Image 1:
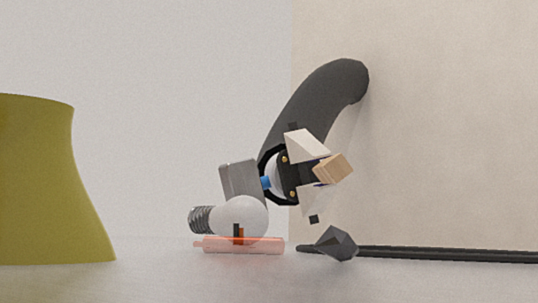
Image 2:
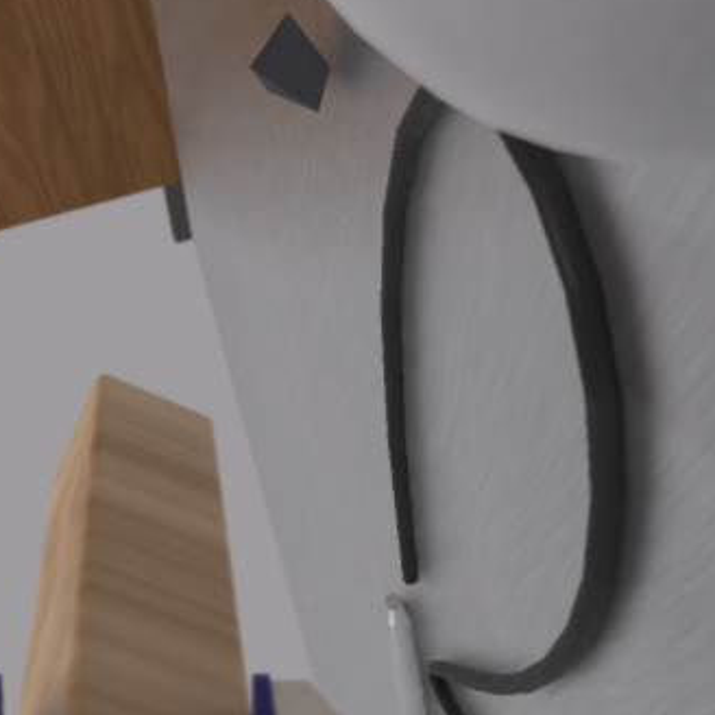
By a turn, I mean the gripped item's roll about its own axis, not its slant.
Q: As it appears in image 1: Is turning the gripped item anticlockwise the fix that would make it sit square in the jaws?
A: No
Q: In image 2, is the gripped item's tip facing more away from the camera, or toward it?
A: Away
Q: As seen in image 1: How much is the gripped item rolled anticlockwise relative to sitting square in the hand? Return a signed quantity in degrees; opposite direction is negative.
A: 24
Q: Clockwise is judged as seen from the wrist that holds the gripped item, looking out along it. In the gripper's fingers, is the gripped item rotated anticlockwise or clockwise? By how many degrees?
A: 24° clockwise
